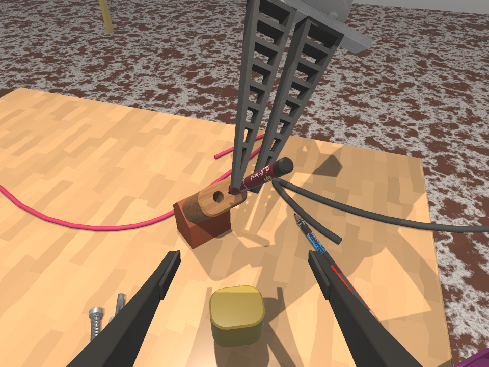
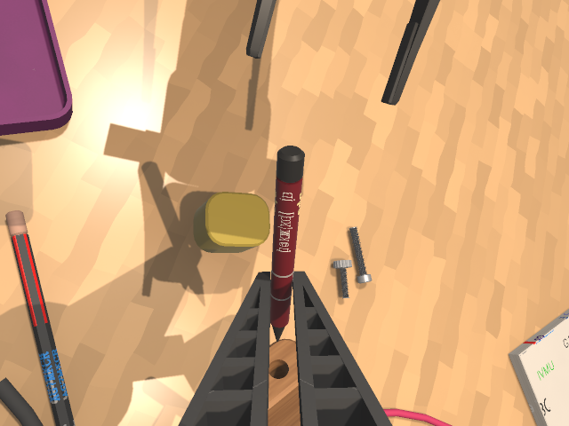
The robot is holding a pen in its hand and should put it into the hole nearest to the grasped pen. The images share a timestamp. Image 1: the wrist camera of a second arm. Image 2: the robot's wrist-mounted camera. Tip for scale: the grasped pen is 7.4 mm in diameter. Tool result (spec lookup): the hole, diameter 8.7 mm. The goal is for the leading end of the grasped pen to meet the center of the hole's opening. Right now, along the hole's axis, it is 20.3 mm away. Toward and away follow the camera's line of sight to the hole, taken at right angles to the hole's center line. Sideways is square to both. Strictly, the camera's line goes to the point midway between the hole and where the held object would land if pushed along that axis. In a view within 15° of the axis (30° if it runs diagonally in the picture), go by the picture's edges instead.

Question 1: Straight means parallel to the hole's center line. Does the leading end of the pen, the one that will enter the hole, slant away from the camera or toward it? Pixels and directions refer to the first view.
away
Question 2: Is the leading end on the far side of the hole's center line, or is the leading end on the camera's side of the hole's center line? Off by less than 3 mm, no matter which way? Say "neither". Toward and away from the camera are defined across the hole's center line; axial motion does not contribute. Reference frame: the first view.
neither
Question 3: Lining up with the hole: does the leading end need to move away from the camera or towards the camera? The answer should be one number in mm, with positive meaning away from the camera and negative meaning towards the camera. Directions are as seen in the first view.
0
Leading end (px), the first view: (228, 192)
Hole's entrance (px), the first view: (218, 196)
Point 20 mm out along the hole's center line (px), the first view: (228, 192)
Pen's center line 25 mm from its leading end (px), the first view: (240, 186)
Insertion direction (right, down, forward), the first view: [-0.41, 0.20, 0.89]
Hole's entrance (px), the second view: (278, 369)
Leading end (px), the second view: (277, 341)
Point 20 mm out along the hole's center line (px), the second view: (277, 343)
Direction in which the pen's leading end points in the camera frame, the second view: [-0.05, 0.78, 0.63]
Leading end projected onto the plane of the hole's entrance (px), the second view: (278, 367)
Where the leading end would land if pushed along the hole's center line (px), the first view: (218, 197)
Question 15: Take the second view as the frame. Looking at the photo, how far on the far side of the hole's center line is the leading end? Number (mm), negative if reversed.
1
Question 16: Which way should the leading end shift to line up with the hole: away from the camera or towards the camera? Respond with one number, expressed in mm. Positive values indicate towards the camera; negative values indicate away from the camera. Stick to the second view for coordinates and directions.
1
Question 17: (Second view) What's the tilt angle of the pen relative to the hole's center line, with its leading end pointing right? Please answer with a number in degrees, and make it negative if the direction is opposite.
-4
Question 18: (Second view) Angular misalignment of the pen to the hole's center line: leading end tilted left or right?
Left
